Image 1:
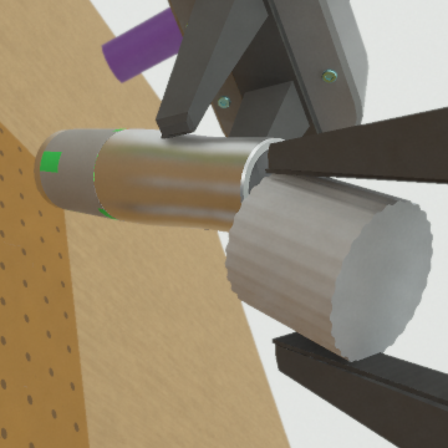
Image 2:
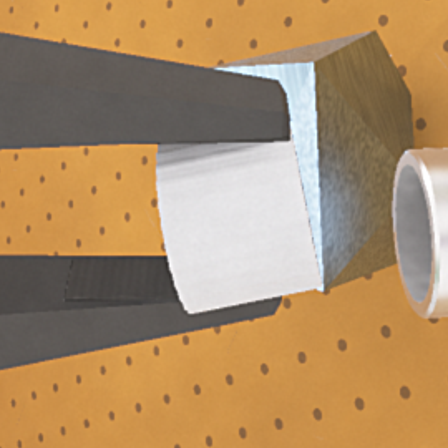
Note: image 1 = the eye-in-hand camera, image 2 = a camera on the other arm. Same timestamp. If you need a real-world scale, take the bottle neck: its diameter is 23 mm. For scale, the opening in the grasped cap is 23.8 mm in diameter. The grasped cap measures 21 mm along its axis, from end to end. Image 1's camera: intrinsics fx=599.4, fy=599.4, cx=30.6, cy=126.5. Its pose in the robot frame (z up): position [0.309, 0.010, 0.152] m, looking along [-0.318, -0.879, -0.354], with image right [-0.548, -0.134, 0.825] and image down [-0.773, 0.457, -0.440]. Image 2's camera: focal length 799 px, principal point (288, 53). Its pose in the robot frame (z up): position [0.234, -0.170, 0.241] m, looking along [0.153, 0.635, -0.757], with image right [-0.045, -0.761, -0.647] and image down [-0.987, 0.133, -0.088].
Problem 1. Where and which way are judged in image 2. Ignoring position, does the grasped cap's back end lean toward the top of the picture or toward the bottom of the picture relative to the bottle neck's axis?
down
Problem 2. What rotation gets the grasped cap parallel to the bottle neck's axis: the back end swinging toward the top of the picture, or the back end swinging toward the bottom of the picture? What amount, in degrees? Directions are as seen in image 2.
up, 8.3°
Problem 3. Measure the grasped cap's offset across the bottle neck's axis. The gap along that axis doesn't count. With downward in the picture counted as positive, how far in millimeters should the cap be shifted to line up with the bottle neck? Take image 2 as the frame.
+5.7 mm
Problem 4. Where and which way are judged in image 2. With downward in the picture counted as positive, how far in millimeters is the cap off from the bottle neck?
-5.7 mm
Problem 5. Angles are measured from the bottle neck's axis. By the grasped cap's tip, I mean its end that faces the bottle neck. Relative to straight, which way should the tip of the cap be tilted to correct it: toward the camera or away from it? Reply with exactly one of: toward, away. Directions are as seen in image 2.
away
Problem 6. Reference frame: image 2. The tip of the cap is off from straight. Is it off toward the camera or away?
toward
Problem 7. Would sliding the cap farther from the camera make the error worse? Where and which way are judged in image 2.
Yes
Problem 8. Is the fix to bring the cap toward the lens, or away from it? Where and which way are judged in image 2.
Toward the lens, 17.3 mm.
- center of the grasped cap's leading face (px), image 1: (276, 237)
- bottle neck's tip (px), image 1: (276, 189)
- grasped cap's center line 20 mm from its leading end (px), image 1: (379, 280)
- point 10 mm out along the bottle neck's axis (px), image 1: (318, 193)
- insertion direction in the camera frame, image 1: [-0.51, 0.01, 0.86]
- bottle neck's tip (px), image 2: (412, 232)
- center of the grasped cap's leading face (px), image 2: (304, 198)
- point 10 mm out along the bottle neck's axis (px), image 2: (341, 236)
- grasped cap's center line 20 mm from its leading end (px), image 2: (182, 223)
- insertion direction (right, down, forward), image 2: [0.99, -0.03, 0.12]
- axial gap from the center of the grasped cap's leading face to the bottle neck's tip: 12.6 mm
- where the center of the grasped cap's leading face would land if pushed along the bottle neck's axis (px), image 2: (381, 195)
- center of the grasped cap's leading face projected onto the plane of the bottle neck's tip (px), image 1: (225, 228)
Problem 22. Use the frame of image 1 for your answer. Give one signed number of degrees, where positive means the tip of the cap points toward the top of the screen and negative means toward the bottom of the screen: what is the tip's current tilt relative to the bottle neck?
11.5
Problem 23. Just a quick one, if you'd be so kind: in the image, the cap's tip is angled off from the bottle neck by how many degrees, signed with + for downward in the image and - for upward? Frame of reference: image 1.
-11.5°
